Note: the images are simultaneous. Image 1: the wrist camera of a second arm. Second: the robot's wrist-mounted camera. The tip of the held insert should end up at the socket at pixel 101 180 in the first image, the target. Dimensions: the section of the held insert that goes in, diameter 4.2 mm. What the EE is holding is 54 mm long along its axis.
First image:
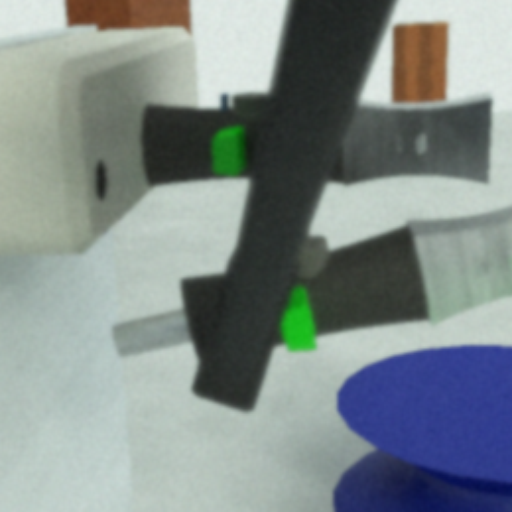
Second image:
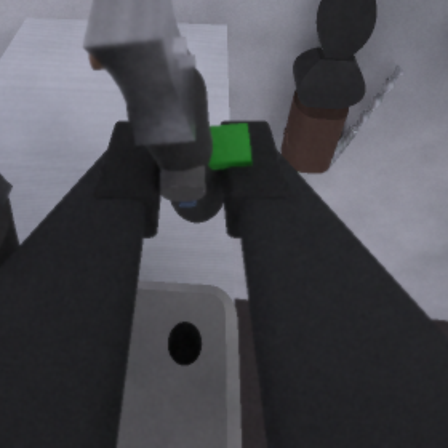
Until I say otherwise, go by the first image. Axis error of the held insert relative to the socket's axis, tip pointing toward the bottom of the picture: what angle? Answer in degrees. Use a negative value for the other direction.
+14
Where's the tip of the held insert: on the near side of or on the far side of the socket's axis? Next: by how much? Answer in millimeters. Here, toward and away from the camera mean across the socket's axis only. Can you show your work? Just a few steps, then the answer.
The first image: tip at (117, 341), socket at (101, 180)
The second image: tip at (204, 203), socket at (184, 342)
Let g be the gap along the axis, d the offset away from the first image's camera, and s the offset downward in the first image
s ≈ 19.0 mm
In the first image it looks 1.5 mm out along the axis: 0.96 g + 0.29 d - 0.02 s = 1.5
In the second image it looks 3.9 mm across the axis (right is positive): -0.93 d + 0.36 s = 3.9
Solving: g = 1.0 mm, d = 3.2 mm
=> far side, 3.2 mm
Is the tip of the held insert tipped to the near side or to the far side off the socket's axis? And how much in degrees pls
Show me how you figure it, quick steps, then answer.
If it were straight, the held insert would be seen about 74° from end-on
It's seen about 78° from end-on
Its tail end leans 78 - 74 = 4° to the far side, so its tip points to the near side
=> near side, 4°
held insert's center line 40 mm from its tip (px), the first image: (453, 264)
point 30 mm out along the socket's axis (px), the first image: (364, 176)
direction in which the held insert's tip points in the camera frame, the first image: [-0.96, 0.22, 0.16]
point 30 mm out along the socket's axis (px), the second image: (183, 229)
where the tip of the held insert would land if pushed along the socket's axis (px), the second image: (204, 206)
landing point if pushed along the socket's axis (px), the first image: (108, 341)
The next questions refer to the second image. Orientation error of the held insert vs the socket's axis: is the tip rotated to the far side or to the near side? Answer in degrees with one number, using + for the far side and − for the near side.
+12
